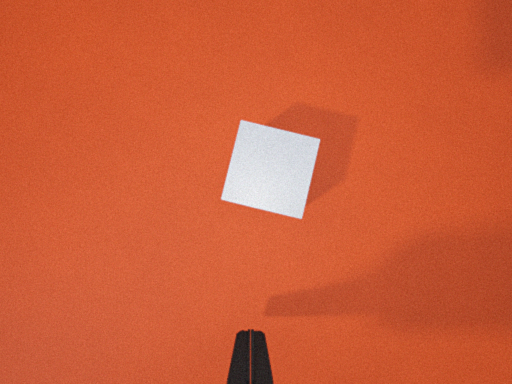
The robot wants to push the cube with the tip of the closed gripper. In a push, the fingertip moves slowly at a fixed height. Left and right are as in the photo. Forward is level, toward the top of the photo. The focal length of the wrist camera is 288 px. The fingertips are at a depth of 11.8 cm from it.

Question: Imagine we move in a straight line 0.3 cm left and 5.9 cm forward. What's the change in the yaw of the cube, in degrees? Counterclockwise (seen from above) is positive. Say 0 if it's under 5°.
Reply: -13

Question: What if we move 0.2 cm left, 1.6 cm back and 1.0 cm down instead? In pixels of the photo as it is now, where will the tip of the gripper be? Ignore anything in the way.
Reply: [246, 363]
